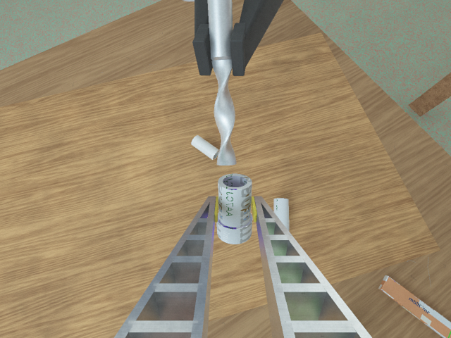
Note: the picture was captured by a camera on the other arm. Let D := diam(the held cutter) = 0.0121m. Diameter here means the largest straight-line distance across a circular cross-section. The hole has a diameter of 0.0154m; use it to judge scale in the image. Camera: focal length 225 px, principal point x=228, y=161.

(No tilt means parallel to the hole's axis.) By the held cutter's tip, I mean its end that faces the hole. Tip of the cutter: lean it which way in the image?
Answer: Left
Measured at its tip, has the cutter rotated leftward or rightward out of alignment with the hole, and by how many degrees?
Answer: Rightward, 2°
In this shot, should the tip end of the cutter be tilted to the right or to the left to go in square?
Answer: It should be tilted to the left.
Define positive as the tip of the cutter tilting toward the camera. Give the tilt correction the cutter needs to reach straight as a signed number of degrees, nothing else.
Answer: -6
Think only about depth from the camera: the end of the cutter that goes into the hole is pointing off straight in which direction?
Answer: Toward the camera
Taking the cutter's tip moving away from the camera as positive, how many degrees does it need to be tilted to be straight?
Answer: 6°
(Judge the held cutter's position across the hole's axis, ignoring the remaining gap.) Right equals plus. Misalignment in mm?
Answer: -5.2 mm
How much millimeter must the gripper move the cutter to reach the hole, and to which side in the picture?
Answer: 5.2 mm to the right
